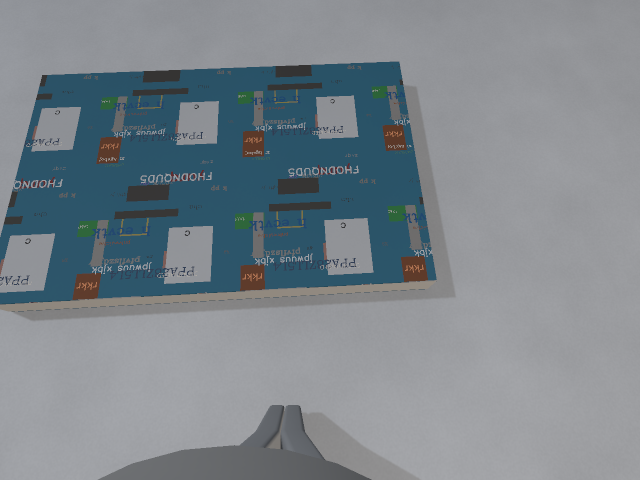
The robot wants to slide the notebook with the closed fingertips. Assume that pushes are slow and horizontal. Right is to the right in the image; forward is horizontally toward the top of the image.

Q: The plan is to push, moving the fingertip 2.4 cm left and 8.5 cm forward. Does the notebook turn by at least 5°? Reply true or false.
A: false

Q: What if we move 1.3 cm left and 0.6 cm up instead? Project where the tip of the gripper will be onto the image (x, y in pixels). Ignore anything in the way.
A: (238, 440)

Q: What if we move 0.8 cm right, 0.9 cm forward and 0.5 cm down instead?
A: (312, 404)

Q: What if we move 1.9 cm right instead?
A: (345, 438)
